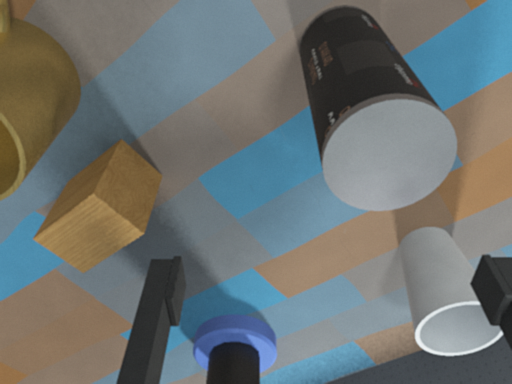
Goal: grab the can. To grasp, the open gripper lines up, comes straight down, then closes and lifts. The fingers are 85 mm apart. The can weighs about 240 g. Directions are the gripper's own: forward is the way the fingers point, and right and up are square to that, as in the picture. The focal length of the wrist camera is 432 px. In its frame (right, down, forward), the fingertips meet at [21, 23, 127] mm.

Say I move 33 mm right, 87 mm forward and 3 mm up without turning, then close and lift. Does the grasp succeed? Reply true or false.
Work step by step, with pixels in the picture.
Open fingertips: [283, 120] and [474, 118]
Their height above the table: 107 mm
Way in: clear.
The fingers overlap it by 27 mm from their tips.
Width at the pads: 52 mm
Once gripped, the pads press on it head-on.
Weight: about 240 g
Center of mass: [358, 91], 4 mm horizontally from the middle of where it's gripped
The pads can hold that.
Answer: true
